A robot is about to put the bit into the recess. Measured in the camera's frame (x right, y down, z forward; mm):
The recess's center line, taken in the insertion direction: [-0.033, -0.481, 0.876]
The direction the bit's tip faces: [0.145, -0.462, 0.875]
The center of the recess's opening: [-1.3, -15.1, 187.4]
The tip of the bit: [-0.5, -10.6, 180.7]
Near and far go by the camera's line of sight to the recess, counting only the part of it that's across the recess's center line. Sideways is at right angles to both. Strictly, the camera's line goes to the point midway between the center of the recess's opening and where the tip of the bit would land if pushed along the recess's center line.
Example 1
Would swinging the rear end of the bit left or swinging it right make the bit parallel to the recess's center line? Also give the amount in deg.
right, 10°

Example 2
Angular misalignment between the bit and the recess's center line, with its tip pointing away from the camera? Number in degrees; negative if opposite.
2

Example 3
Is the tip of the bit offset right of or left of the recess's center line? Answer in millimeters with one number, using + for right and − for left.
0

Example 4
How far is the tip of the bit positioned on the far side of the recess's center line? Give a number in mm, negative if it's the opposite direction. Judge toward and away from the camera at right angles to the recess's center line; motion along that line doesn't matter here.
1
